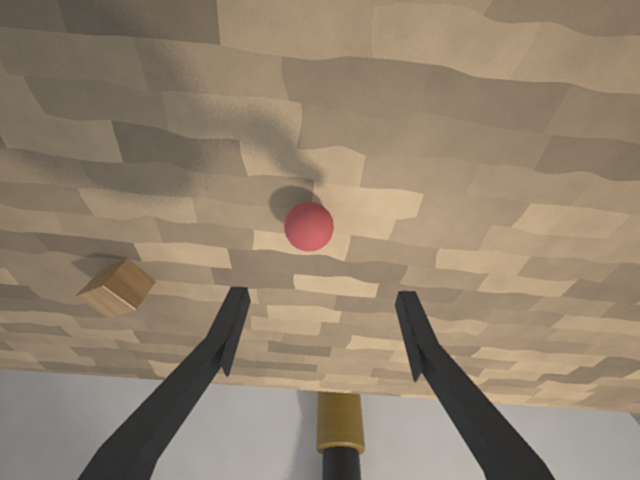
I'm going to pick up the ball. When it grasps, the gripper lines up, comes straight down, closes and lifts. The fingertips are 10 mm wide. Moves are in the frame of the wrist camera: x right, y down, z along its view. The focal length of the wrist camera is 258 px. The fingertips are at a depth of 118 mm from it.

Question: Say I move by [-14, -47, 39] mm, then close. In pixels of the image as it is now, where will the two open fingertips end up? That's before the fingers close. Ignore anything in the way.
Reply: [244, 203] and [354, 205]

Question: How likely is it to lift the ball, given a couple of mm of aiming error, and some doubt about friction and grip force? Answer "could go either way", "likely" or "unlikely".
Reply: unlikely

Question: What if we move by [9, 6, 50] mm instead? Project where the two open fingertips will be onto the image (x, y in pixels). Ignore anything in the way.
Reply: [284, 287] and [387, 289]

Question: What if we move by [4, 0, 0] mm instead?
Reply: [258, 294] and [404, 297]
